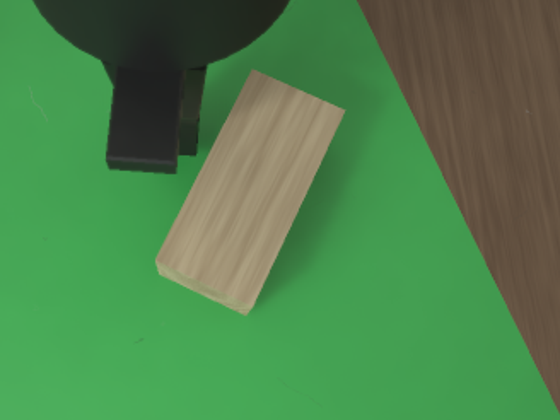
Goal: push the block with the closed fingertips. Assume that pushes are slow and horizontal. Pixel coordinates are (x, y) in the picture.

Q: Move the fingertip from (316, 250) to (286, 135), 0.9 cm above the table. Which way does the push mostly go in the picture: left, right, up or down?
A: up

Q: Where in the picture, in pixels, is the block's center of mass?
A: (249, 195)

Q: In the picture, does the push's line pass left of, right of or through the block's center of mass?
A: Right of it

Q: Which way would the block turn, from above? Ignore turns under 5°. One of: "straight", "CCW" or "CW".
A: CCW
